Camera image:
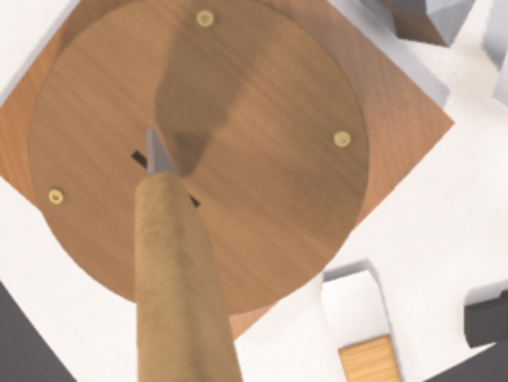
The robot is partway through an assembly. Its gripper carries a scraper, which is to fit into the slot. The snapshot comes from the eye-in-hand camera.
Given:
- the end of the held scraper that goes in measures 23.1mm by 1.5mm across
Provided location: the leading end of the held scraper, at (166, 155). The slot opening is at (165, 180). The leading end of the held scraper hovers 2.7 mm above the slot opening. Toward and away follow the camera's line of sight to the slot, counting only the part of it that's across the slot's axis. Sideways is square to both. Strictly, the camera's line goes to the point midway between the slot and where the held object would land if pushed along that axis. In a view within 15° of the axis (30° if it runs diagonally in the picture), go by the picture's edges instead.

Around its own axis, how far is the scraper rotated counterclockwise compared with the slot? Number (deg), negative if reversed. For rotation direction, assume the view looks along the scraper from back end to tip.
-26
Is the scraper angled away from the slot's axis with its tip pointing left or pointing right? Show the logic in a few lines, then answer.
Tip at (166, 155)
50 mm back along its center line: (178, 255)
If it were straight, that would be at (129, 230)
The difference has a component of 55.8 px right
At about 5.11 px/mm, that's 55.8 / 5.11 = 10.9 mm
Its back end leans asin(10.9 / 50) = 13° that way, so its tip points left
Answer: Left
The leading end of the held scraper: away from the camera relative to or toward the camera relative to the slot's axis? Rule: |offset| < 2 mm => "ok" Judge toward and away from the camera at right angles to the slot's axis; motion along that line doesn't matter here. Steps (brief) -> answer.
Tip at (166, 155), slot at (165, 180)
Gap along the axis ≈ 2.7 mm
Pushed straight in, it lands at (167, 153)
Its miss has a component of 25.4 px toward the camera
Scale that way ≈ 3.3 px/mm
Offset = 25.4 / 3.3 = 7.7 mm
Answer: Toward
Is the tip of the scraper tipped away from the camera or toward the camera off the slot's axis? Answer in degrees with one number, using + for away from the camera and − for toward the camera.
-1
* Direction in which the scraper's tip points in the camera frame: [-0.14, -0.29, 0.95]
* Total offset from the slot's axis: 8.2 mm
